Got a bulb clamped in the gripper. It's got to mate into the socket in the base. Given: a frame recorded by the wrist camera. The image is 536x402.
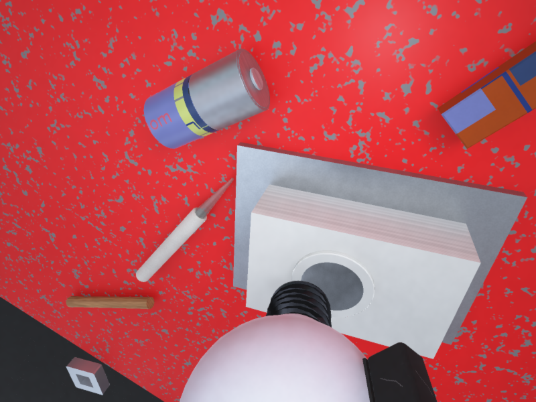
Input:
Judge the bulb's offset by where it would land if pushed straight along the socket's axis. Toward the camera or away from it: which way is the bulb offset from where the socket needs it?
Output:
Away

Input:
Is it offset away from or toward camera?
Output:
Away

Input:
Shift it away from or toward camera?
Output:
Toward

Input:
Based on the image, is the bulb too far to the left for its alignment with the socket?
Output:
Yes

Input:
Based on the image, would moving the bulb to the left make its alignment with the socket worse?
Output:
Yes

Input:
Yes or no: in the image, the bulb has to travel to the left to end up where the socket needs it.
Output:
No

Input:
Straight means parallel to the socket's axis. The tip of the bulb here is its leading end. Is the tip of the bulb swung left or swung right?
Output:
It's swung left.

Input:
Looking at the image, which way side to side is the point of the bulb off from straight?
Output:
Left

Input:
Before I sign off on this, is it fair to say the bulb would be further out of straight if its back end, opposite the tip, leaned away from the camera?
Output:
No

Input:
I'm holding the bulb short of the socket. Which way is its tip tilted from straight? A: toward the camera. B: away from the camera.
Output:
B
